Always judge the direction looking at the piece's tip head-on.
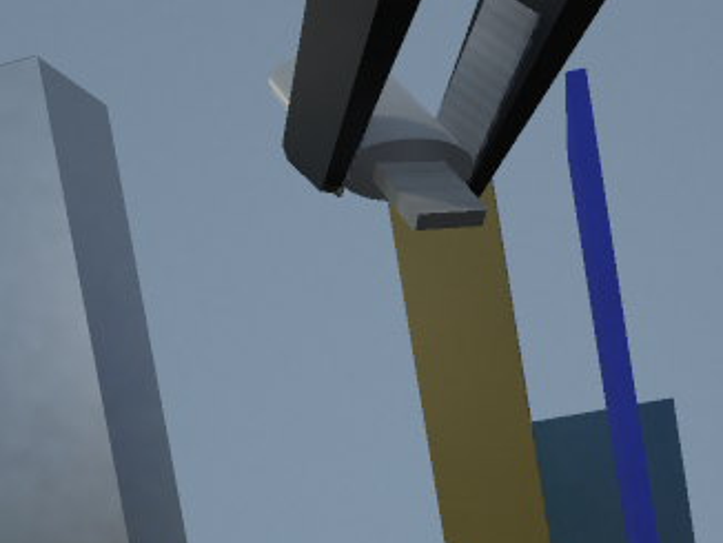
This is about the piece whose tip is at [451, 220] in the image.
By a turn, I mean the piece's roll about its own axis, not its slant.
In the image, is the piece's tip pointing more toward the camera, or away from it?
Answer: Toward
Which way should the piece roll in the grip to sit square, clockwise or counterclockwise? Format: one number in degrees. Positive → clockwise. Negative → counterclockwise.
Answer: 15.8
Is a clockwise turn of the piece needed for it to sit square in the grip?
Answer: Yes
